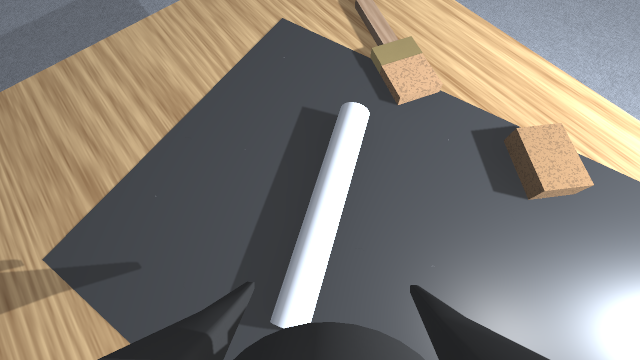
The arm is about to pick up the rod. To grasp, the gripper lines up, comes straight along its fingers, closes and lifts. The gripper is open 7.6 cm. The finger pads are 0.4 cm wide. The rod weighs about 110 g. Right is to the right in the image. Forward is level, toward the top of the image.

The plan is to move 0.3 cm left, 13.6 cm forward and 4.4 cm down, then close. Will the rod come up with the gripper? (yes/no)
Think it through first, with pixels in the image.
Open fingertips: (278, 111) and (372, 111)
Their height above the table: 5.6 cm
Way in: clear.
Between the pads: nothing. They close 3.0 cm short of it.
Answer: no
